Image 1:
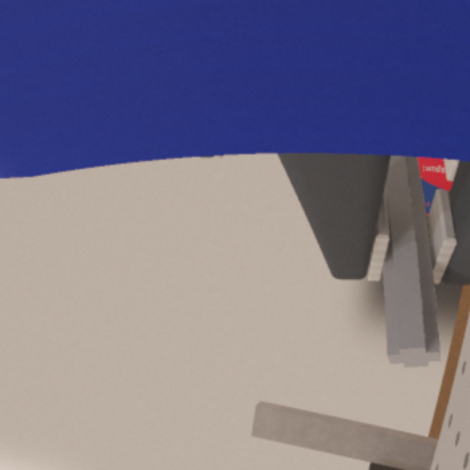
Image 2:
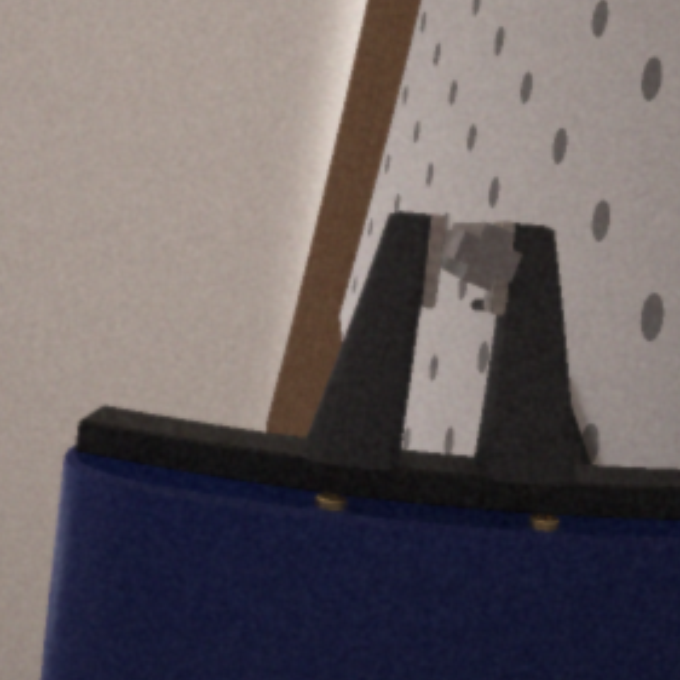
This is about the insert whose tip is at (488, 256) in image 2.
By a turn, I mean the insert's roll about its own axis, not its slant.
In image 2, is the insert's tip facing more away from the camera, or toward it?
toward
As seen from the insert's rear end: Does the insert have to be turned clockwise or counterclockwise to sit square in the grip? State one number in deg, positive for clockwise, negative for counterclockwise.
16
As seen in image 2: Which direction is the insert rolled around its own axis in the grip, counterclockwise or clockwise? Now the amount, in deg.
16° clockwise
